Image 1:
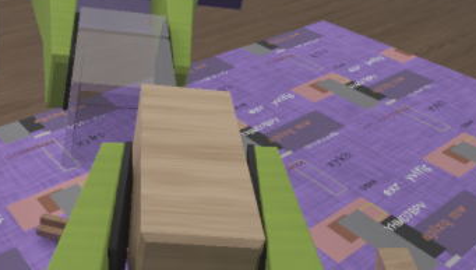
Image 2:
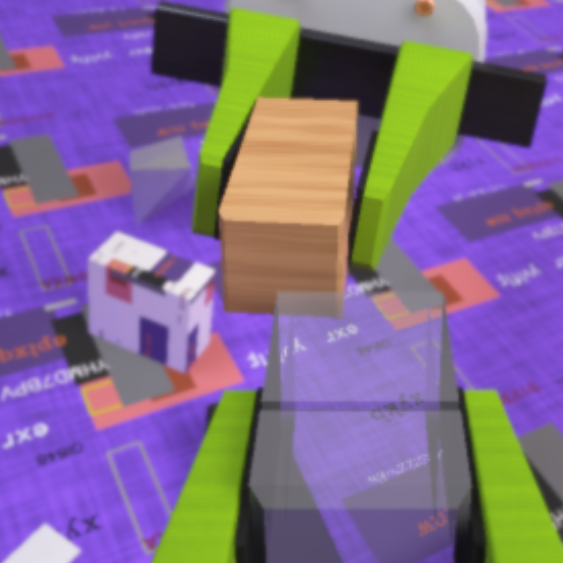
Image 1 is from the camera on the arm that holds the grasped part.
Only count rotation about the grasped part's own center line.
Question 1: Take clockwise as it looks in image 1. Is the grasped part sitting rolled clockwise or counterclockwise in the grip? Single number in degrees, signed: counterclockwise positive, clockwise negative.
-7
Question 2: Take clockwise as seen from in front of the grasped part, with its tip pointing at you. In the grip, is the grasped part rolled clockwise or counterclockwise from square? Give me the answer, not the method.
Counterclockwise
